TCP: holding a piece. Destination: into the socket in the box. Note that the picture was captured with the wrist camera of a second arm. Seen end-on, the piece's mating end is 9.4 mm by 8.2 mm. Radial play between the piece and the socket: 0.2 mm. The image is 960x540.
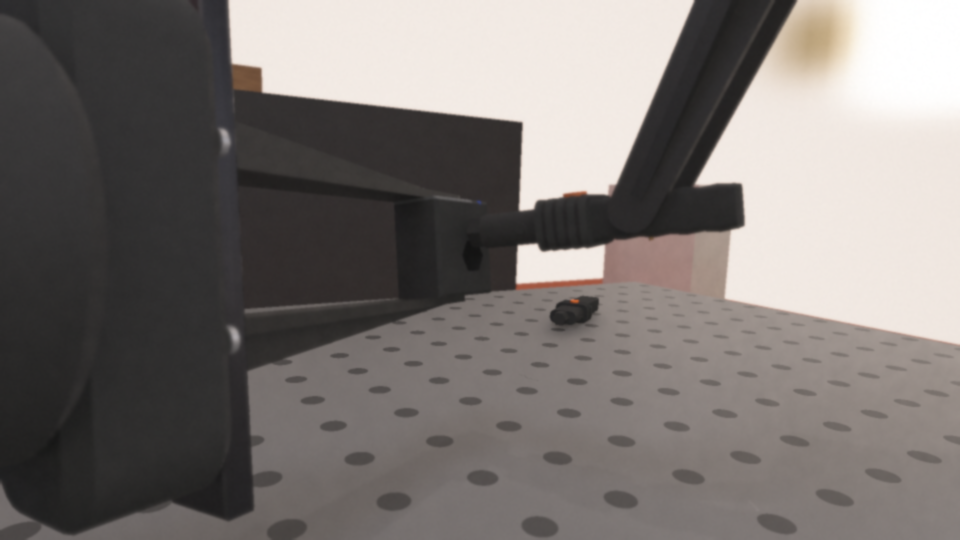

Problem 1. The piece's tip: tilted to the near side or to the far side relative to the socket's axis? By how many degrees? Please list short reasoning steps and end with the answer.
Tip at x=475, y=232
50 mm back along its center line: x=653, y=214
If it were straight, that would be at x=647, y=214
The difference has a component of 6.6 px to the far side
At about 1.5 px/mm, that's 6.6 / 1.5 = 4.4 mm
Its tail end leans asin(4.4 / 50) = 5° that way, so its tip points to the near side
Answer: near side, 5 degrees
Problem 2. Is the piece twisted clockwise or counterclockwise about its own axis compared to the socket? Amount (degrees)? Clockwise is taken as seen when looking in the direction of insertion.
counterclockwise, 6 degrees
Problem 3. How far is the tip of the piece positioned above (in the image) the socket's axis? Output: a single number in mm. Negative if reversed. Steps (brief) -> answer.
Tip at x=475, y=232, socket at x=472, y=255
Gap along the axis ≈ 1.5 mm
Pushed straight in, it lands at x=470, y=233
Its miss has a component of 22.7 px toward the top of the picture
Scale that way ≈ 3.5 px/mm
Offset = 22.7 / 3.5 = 6.5 mm
Answer: +6.5
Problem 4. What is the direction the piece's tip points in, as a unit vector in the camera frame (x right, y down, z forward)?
[-0.85, 0.05, 0.53]
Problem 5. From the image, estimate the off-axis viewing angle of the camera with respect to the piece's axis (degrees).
58 degrees
